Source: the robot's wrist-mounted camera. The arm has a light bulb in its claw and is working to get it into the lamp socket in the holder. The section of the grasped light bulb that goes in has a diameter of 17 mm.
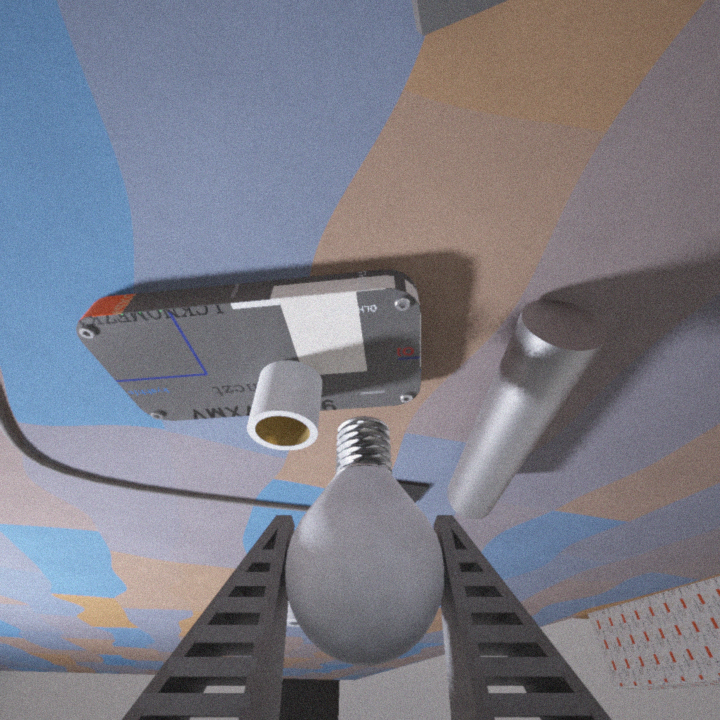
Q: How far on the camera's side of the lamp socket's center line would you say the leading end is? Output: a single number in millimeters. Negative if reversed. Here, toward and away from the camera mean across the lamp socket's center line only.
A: 4.1
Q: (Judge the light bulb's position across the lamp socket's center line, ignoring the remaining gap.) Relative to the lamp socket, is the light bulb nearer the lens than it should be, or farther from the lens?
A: Nearer
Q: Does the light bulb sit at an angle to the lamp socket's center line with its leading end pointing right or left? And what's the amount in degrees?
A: 0°
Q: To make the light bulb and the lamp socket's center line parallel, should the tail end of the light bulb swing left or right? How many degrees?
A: 0°
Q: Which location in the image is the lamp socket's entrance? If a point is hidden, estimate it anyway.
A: [282, 431]
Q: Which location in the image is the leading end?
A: [363, 430]
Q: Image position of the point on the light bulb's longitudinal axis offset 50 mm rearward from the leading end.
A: [365, 617]
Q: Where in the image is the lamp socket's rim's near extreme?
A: [281, 415]
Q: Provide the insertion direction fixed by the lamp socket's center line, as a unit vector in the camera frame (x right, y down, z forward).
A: [0.00, -0.71, 0.70]
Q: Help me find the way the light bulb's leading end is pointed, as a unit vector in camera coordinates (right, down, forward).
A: [0.00, -0.71, 0.70]
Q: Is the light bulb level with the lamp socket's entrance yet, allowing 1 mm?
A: Yes
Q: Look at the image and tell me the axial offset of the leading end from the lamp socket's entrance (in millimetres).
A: 0.1 mm
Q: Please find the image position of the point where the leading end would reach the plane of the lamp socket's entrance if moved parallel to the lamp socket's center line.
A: [363, 429]
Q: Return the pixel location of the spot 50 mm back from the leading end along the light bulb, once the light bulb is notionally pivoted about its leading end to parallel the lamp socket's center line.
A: [365, 617]
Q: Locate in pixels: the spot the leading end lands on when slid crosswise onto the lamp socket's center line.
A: [282, 432]
